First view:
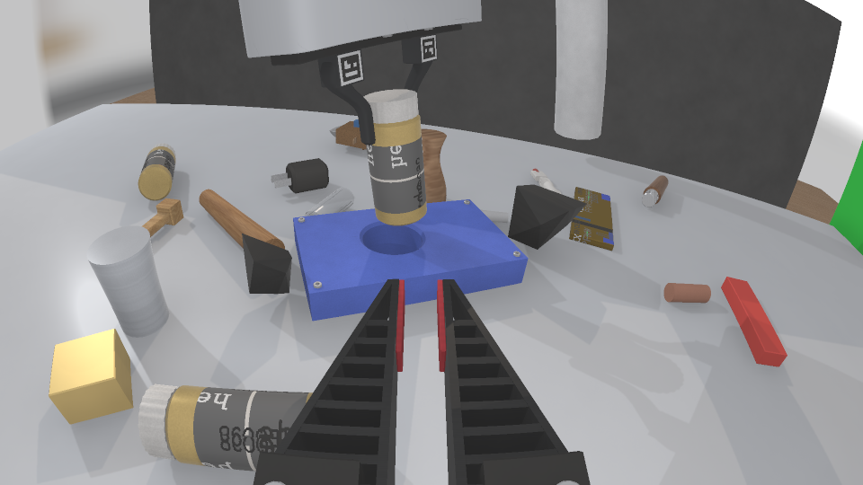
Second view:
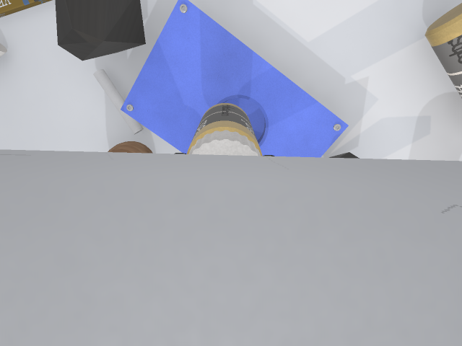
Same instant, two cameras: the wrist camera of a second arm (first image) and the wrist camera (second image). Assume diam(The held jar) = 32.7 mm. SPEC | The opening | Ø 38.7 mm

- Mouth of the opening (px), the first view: (392, 236)
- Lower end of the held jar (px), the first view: (401, 214)
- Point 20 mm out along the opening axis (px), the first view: (394, 208)
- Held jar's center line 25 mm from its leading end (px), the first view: (397, 178)
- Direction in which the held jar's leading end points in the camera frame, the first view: [0.06, 0.82, 0.56]
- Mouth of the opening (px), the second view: (238, 126)
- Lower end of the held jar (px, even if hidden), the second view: (225, 128)
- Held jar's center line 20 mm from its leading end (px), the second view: (225, 136)
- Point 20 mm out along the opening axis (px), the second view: (235, 130)
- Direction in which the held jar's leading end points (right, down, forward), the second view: [-0.01, -0.41, 0.91]
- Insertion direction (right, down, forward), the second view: [0.09, -0.31, 0.95]
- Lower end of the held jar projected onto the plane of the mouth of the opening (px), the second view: (227, 125)
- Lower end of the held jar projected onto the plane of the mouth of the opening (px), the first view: (400, 232)

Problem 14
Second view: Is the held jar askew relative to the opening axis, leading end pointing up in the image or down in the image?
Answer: Up

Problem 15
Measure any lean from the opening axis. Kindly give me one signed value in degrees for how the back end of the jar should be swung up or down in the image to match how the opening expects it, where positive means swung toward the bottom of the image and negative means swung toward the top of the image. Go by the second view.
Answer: -6°

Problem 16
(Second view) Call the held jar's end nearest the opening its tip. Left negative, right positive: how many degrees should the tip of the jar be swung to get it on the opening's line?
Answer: 6°
